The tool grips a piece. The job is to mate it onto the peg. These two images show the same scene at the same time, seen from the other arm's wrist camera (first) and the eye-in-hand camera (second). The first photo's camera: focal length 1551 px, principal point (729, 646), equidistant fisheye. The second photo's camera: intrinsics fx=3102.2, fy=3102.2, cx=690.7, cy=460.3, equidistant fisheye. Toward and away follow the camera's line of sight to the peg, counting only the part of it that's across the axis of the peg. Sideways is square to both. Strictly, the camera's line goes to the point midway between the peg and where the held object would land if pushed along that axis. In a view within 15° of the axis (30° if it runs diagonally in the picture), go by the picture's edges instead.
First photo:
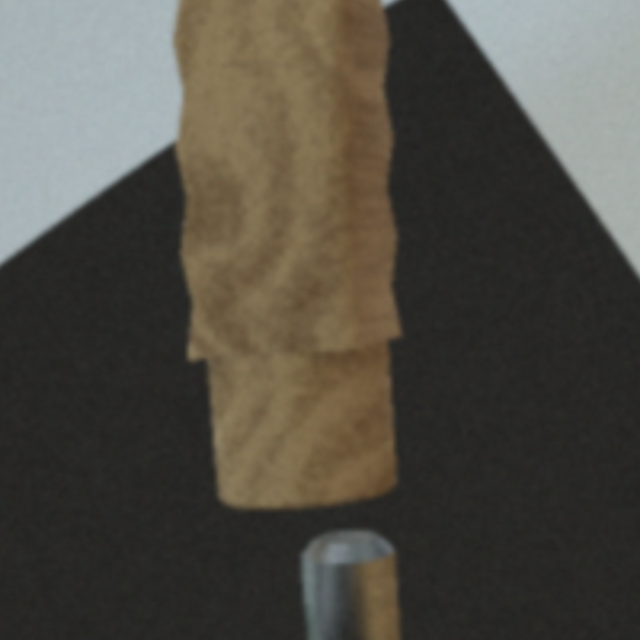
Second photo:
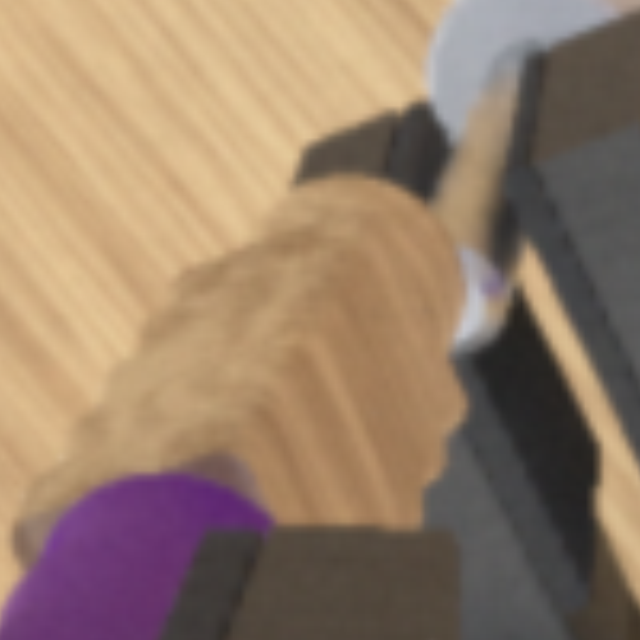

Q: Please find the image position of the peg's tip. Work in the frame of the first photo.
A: (346, 537)
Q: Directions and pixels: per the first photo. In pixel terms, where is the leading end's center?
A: (308, 493)
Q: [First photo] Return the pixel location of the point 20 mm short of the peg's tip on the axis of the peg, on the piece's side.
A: (333, 196)
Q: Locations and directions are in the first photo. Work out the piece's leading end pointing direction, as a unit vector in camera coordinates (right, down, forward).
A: [0.03, 0.96, 0.27]
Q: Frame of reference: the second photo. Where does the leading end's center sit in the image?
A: (353, 284)
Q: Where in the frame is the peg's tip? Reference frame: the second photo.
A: (446, 306)
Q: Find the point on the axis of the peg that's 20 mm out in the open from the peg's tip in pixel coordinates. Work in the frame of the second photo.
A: (389, 461)
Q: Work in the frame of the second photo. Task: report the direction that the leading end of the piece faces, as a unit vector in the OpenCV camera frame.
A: [0.08, -0.37, 0.93]
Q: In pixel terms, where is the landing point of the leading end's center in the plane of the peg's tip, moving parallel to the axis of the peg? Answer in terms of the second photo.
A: (360, 270)
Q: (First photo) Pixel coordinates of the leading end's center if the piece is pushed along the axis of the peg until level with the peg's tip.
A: (310, 526)
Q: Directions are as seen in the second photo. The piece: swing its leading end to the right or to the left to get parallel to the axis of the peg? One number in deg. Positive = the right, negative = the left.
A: -1.5
